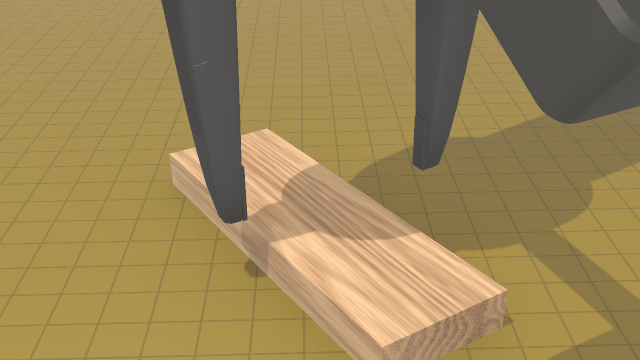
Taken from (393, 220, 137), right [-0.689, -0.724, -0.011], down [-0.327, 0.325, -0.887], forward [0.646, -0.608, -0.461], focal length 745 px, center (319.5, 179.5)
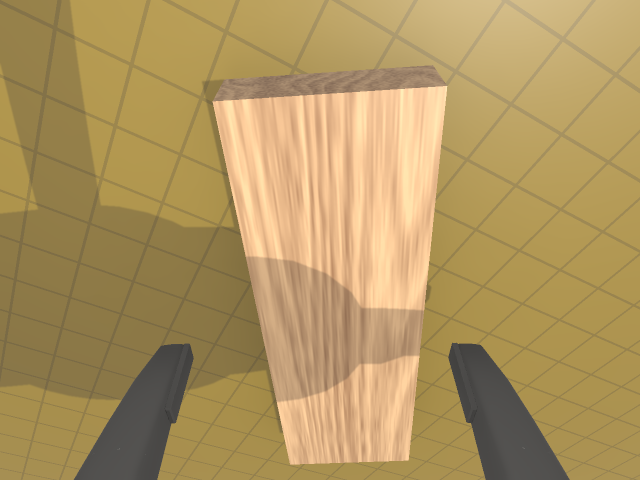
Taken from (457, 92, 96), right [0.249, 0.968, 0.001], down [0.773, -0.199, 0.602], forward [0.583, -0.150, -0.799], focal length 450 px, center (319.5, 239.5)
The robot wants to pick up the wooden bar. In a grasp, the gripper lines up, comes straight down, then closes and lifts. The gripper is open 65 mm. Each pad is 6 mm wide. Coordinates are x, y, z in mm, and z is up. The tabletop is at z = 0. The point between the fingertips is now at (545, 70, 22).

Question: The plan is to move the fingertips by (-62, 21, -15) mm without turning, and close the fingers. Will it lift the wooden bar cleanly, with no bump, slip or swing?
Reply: No.
